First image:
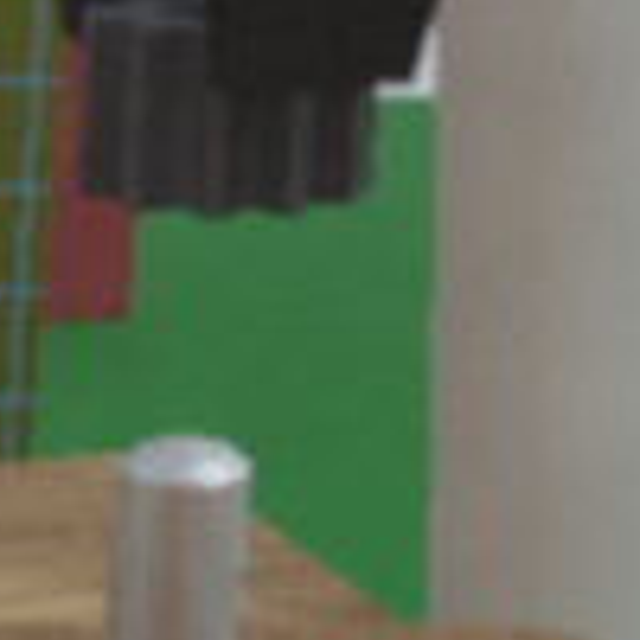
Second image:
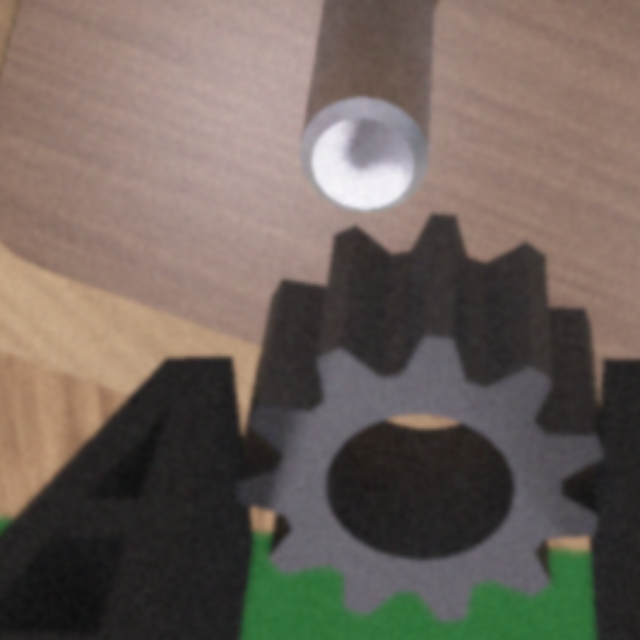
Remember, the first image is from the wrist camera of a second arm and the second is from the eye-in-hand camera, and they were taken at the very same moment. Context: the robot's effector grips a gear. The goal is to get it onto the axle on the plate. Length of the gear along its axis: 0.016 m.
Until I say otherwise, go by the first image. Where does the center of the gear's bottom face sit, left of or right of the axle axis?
right
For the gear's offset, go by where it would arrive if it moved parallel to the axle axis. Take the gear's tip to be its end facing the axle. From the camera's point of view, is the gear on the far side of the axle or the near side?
The far side
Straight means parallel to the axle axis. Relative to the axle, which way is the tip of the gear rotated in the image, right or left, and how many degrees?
Right, 1.7 degrees
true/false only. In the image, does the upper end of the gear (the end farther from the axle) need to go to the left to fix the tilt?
false
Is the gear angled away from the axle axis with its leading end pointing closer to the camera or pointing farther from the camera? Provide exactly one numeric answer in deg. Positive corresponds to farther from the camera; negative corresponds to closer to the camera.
1.2
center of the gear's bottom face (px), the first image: [224, 188]
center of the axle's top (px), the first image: [184, 451]
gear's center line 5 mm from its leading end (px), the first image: [227, 134]
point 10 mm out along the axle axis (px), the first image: [192, 339]
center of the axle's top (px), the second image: [363, 164]
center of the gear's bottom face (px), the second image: [426, 360]
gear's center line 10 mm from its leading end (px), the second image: [422, 436]
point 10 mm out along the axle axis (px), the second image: [357, 224]
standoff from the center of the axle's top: 22.2 mm
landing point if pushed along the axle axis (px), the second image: [431, 213]
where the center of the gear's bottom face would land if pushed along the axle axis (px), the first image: [207, 429]
